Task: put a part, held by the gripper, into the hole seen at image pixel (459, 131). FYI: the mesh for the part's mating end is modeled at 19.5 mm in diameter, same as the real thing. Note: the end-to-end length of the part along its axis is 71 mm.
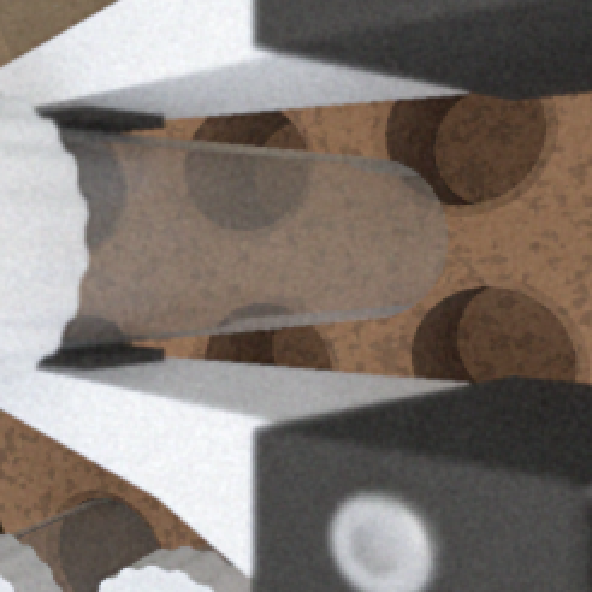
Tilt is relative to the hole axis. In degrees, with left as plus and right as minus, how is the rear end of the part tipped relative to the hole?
+14°
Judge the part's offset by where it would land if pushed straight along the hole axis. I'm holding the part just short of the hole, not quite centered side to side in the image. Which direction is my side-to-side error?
Leftward.
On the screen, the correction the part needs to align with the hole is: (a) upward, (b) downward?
(a) upward
